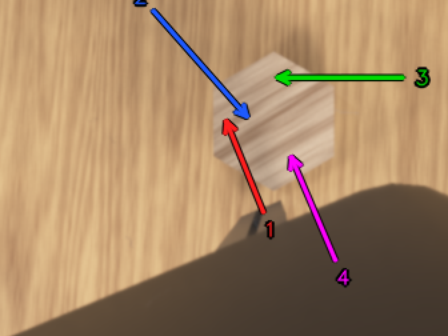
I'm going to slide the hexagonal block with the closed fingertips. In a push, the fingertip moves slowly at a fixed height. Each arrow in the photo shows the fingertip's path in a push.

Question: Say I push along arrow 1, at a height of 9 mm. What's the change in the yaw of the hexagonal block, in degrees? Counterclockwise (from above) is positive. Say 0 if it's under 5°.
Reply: -35
